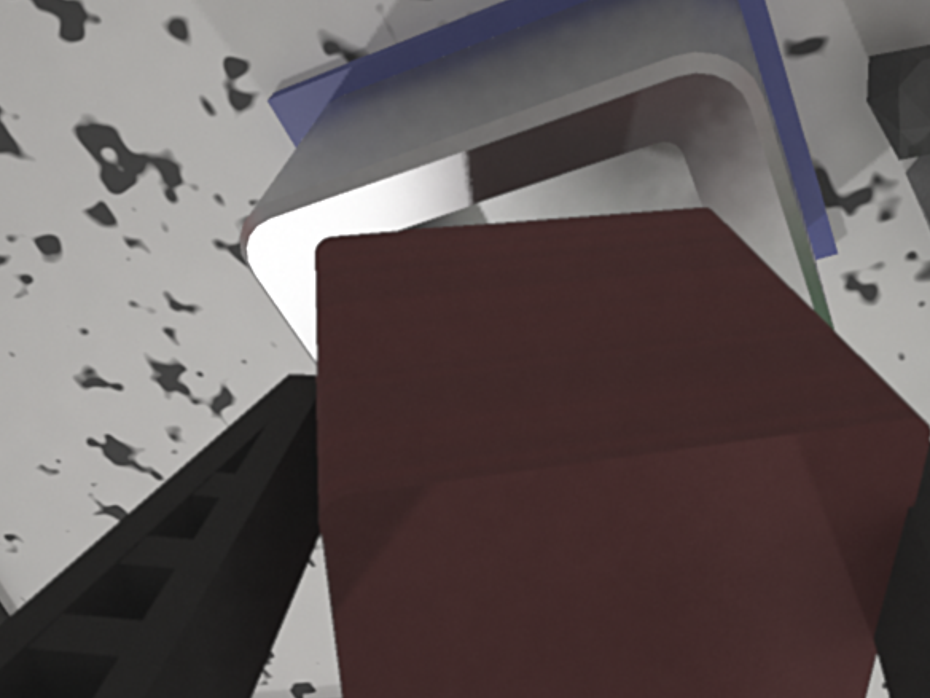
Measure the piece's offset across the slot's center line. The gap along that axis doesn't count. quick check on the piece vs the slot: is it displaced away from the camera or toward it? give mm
toward the camera, 4.5 mm
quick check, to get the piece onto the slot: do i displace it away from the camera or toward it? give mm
away from the camera, 4.5 mm
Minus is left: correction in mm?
2.5 mm
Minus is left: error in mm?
-2.5 mm
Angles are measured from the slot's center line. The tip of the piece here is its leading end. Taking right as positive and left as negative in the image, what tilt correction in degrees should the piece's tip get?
17°
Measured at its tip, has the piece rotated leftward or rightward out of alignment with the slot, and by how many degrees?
Leftward, 17°
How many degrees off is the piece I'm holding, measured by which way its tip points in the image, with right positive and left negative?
-17°
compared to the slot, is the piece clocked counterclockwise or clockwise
clockwise
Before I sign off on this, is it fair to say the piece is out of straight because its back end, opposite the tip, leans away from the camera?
No
